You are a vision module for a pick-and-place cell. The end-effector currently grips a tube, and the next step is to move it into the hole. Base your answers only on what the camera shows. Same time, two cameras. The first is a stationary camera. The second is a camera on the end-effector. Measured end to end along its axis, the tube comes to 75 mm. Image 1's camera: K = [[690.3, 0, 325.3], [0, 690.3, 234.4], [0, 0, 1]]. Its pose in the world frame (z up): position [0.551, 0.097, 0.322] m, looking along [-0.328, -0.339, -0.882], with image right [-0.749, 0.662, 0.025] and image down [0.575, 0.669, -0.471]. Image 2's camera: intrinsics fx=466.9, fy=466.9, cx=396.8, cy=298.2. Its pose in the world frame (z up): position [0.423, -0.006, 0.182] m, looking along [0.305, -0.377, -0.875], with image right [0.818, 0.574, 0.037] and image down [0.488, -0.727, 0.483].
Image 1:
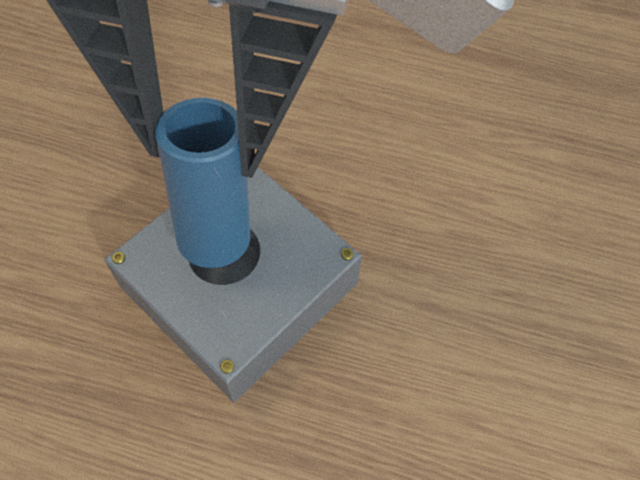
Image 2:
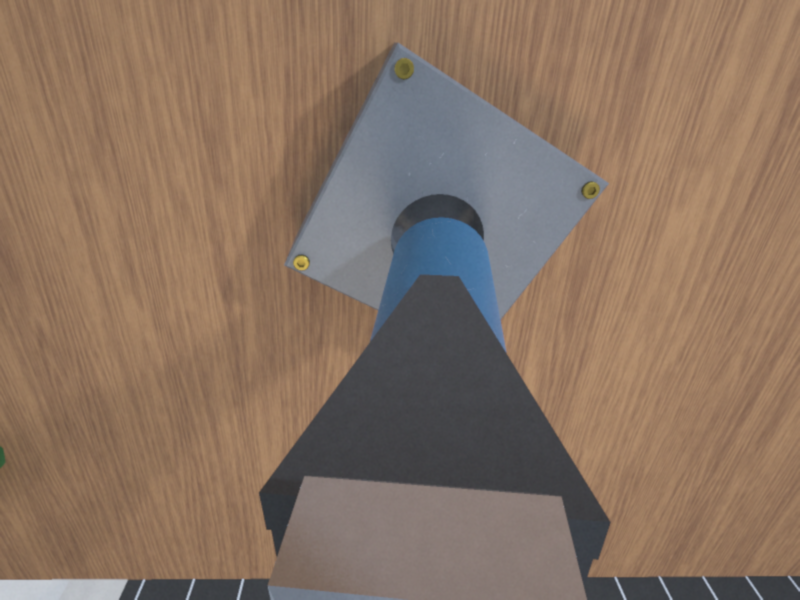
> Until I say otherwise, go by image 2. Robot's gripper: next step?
Tilt the tube's tail end 7° right and 3° to the far side, pivoting on its tip. Move the tube 1.4 mm right and 3.7 mm to the near side. Then slide it straight in.
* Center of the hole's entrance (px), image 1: (224, 251)
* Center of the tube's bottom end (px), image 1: (213, 236)
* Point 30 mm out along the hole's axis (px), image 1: (217, 222)
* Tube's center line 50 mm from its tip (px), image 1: (205, 169)
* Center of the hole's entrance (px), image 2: (437, 240)
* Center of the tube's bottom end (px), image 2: (440, 263)
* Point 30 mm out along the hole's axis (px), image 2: (447, 273)
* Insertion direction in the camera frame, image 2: [-0.04, -0.48, 0.87]
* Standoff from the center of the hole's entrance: 13.5 mm
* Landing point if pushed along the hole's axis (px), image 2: (436, 249)
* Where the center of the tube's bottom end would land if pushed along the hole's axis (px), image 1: (216, 249)
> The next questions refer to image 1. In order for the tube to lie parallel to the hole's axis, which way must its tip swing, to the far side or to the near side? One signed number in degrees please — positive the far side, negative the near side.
7
